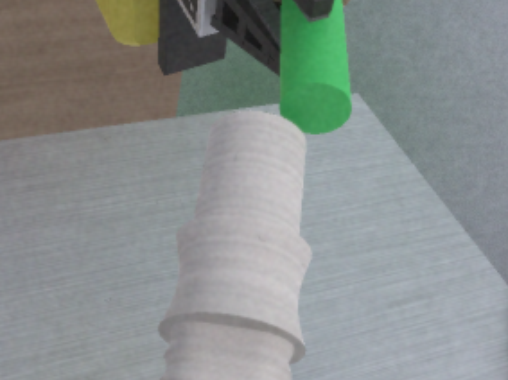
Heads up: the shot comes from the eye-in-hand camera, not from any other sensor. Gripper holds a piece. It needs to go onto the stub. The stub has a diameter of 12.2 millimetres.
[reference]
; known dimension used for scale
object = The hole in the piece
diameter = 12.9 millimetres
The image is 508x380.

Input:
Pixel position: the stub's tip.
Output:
[315, 109]
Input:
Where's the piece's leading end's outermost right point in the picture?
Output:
[306, 142]
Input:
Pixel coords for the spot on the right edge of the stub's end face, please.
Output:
[351, 109]
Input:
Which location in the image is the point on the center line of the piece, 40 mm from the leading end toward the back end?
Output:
[226, 371]
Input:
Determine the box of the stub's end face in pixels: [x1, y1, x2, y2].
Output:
[279, 82, 351, 134]
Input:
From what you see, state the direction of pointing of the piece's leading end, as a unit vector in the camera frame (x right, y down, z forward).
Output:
[0.16, -0.76, 0.62]
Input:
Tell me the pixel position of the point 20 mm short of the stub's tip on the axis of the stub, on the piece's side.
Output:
[318, 201]
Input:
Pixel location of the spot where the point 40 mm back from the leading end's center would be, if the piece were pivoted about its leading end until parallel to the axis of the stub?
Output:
[246, 354]
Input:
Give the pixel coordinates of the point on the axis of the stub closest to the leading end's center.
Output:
[315, 115]
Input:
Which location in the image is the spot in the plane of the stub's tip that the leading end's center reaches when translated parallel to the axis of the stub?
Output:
[257, 132]
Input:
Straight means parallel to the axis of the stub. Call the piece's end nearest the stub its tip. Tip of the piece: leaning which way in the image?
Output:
Right
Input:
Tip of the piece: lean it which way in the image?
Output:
Left
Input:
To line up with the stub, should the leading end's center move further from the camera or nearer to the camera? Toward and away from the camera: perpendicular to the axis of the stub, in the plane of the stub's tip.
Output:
nearer
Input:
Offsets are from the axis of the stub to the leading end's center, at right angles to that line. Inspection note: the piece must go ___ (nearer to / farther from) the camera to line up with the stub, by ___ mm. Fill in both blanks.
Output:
Nearer to, 5.9 mm
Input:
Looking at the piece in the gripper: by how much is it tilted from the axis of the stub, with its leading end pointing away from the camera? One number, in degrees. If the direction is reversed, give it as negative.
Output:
-9
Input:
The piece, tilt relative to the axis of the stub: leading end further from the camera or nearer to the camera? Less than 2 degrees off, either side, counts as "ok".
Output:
nearer
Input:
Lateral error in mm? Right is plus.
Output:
-10.0 mm
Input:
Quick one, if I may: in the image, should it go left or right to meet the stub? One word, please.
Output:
right
